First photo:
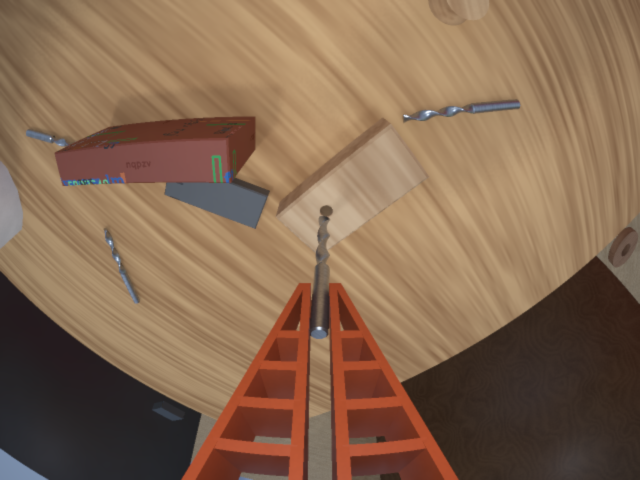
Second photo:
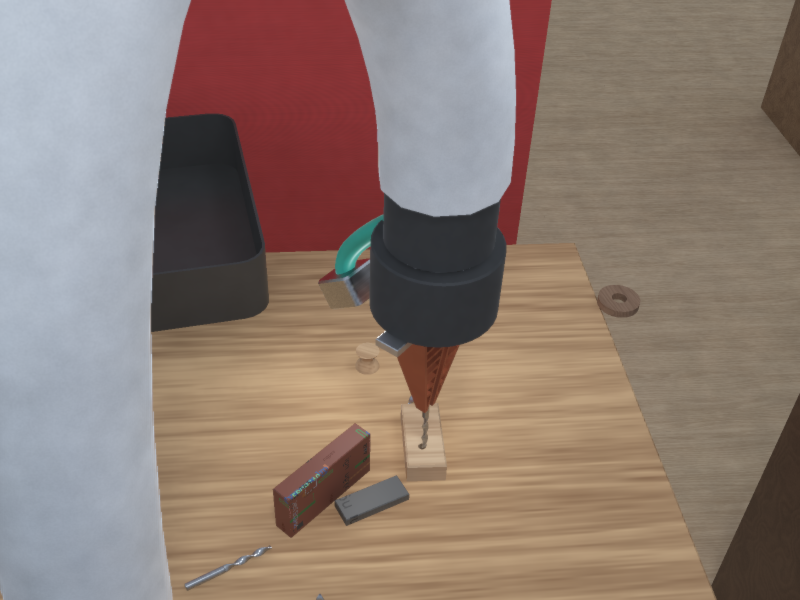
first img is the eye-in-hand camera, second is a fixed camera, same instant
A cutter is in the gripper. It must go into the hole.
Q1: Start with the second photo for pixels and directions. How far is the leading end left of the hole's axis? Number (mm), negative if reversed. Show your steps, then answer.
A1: Leading end at (424, 446), hole at (422, 446)
Gap along the axis ≈ 2.3 mm
Pushed straight in, it lands at (423, 448)
Its miss has a component of 2.0 px right
Scale that way ≈ 1.34 px/mm
Offset = 2.0 / 1.34 = 1.5 mm
=> -1.5
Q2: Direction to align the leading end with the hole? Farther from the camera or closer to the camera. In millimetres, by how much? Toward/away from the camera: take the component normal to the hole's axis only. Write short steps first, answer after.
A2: The second photo: leading end at (424, 446), hole at (422, 446)
The first photo: leading end at (324, 218), hole at (326, 211)
Let g be the gap along the axis, d the offset away from the second photo's camera, and s the offset to the right in the second photo
s ≈ 1.5 mm
In the second photo it looks 0.1 mm out along the axis: 0.65 g + 0.76 d = 0.1
In the first photo it looks 3.0 mm out along the axis: 0.46 g - 0.45 d + 0.77 s = 3.0
Solving: g = 2.3 mm, d = -1.8 mm
=> 1.8 mm farther
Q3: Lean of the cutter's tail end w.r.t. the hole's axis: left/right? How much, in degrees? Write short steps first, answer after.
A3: Leading end at (424, 446)
30 mm back along its center line: (425, 420)
If it were straight, that would be at (426, 419)
The difference has a component of 0.8 px left
At about 1.38 px/mm, that's 0.8 / 1.38 = 0.6 mm
Its tail end leans asin(0.6 / 30) = 1° that way, so its leading end points right
=> 1° left
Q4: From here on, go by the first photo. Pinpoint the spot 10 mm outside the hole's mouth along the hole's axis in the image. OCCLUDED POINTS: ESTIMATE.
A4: (326, 222)
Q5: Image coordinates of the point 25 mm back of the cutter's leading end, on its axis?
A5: (322, 252)
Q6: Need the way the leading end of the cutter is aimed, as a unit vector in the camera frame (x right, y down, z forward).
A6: [0.04, -0.55, 0.84]
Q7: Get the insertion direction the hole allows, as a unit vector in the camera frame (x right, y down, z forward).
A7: [0.00, -0.55, 0.84]
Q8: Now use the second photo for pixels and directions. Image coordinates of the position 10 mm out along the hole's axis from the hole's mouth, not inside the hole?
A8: (422, 437)
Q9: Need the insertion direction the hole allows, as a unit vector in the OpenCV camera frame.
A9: [-0.03, 0.76, 0.65]
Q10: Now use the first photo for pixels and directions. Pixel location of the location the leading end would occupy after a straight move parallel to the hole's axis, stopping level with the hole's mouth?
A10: (324, 215)
